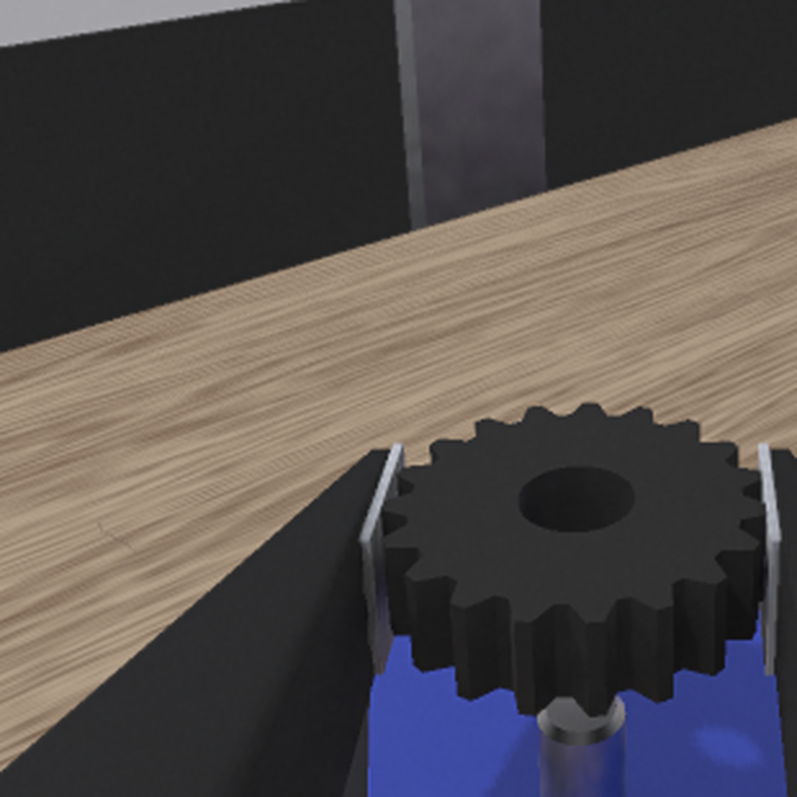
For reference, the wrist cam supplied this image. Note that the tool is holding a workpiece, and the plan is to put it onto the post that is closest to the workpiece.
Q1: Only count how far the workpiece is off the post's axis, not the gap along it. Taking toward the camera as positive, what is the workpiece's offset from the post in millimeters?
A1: -1 mm
